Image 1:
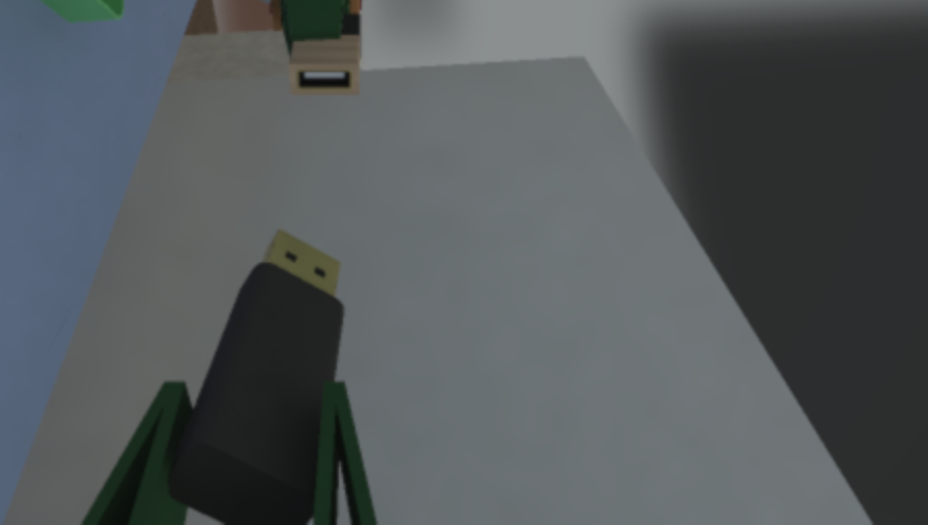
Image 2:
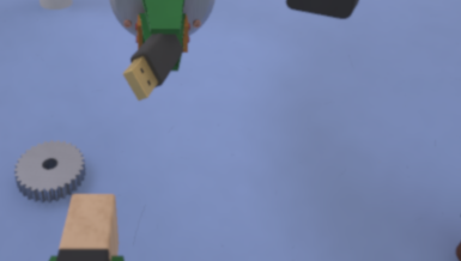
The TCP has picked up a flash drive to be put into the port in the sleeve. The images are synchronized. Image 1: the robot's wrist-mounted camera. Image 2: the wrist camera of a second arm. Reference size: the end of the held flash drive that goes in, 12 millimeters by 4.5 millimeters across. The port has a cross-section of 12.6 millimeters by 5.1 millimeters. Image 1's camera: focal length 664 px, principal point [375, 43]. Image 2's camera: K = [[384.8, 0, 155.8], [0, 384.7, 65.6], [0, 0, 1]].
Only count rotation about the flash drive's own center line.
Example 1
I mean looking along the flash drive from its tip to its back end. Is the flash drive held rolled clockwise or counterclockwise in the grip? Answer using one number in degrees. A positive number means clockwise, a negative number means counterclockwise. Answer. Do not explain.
-30.8
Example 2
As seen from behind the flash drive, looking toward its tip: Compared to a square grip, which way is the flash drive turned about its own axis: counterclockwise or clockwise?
clockwise
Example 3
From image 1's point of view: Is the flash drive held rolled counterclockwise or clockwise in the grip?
clockwise
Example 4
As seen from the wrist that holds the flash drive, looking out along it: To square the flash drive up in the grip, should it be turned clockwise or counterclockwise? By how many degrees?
counterclockwise, 30.8 deg
